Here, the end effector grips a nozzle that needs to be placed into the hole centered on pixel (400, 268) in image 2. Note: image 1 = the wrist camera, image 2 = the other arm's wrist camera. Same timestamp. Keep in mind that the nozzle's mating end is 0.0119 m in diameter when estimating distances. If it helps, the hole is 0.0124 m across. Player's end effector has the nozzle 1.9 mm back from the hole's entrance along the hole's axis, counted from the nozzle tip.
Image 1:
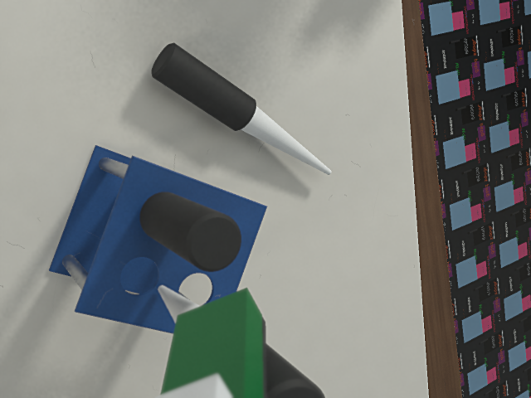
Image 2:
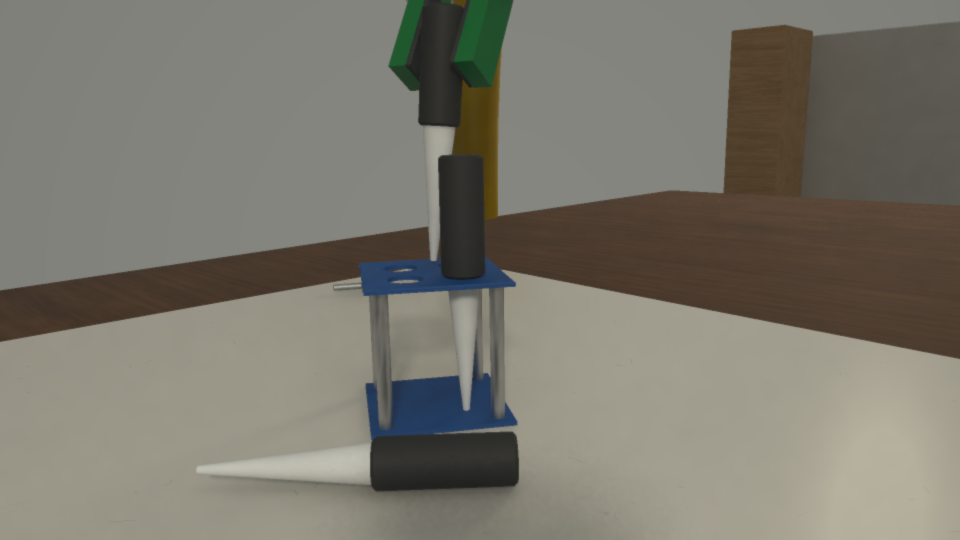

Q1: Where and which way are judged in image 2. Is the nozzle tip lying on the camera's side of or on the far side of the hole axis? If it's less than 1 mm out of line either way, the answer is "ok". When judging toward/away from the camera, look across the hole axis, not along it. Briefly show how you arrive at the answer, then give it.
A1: Image 2: tip at (433, 260), hole at (400, 268)
Image 1: tip at (161, 289), hole at (196, 291)
Let g be the gap along the axis, d the offset away from image 2's camera, and s the offset to the right in image 2
s ≈ 12.5 mm
In image 2 it looks 2.4 mm out along the axis: 0.98 g + 0.19 d = 2.4
In image 1 it looks 5.8 mm across the axis (down is positive): 0.97 d + 0.23 s = 5.8
Solving: g = 1.9 mm, d = 3.0 mm
Answer: Far side
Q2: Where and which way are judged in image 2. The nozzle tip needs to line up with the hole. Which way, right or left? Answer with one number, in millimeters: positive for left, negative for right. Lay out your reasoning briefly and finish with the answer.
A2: Tip at (433, 260), hole at (400, 268)
Gap along the axis ≈ 1.9 mm
Pushed straight in, it lands at (433, 265)
Its miss has a component of 33.7 px right
Scale that way ≈ 2.7 px/mm
Offset = 33.7 / 2.7 = 12.5 mm
Answer: 12.5
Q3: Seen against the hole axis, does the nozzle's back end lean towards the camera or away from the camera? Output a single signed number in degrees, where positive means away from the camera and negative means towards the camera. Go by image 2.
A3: 1
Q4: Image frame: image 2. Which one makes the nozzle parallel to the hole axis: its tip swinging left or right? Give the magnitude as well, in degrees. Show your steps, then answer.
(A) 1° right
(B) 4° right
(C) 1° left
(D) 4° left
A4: Tip at (433, 260)
50 mm back along its center line: (439, 124)
If it were straight, that would be at (429, 124)
The difference has a component of 10.1 px right
At about 2.77 px/mm, that's 10.1 / 2.77 = 3.6 mm
Its back end leans asin(3.6 / 50) = 4° that way, so its tip points left
Answer: B
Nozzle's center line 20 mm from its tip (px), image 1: (179, 307)
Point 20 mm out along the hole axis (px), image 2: (397, 214)
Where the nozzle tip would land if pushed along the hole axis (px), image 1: (159, 287)
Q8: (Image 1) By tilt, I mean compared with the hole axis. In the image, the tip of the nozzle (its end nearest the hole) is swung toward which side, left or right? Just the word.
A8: right
